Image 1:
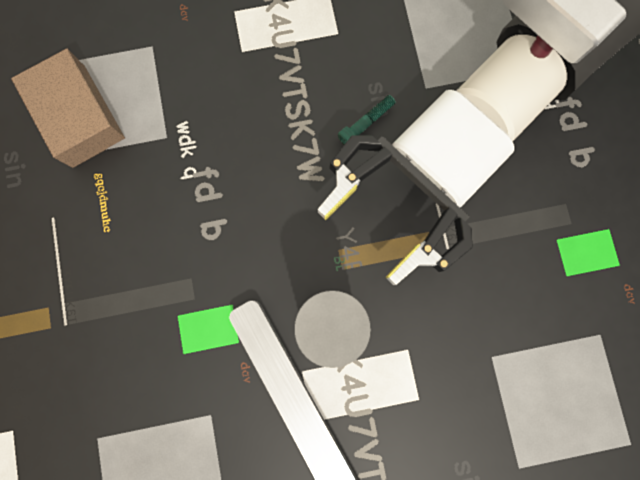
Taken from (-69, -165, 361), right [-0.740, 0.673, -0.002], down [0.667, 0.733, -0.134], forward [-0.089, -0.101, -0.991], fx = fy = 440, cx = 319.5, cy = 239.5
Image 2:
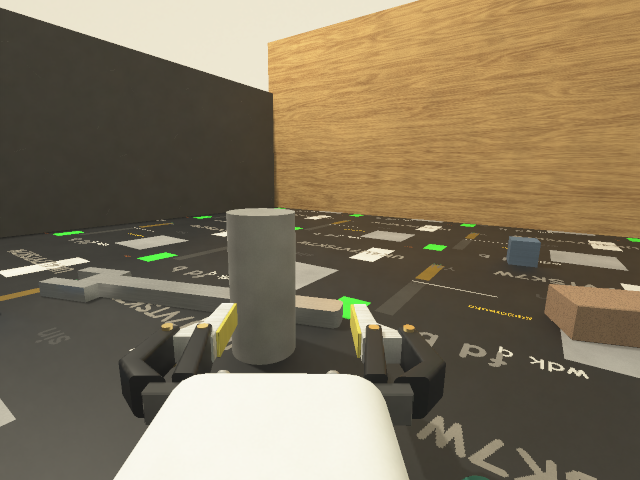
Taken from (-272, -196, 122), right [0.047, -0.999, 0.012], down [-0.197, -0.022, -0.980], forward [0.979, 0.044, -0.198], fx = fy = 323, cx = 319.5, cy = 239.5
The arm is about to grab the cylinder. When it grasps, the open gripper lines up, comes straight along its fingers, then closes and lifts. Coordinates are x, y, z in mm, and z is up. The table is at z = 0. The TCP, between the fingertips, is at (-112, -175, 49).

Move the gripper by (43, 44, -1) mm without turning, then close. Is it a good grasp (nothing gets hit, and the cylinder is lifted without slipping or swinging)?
No.

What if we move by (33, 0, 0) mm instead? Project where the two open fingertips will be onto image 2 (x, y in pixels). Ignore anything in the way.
(252, 292) and (348, 292)

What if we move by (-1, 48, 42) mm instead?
(140, 234) and (259, 235)

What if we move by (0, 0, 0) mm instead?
(236, 313) and (349, 314)

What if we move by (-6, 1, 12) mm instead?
(230, 297) and (349, 298)
